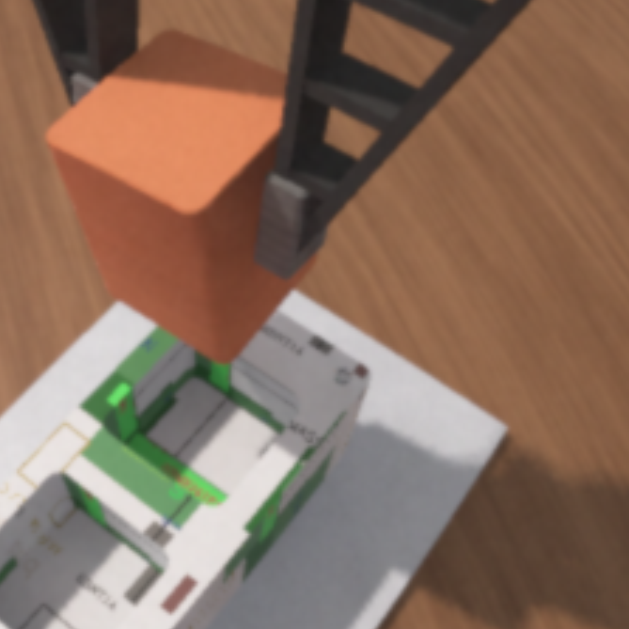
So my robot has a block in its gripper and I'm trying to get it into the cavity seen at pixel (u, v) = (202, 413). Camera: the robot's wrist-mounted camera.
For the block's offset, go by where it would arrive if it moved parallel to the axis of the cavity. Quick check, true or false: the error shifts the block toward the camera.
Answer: False
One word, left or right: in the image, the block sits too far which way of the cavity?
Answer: right
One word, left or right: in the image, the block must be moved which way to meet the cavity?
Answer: left
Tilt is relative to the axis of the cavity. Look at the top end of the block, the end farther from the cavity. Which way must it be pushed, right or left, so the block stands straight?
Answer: Right
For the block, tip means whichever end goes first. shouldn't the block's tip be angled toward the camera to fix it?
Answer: yes
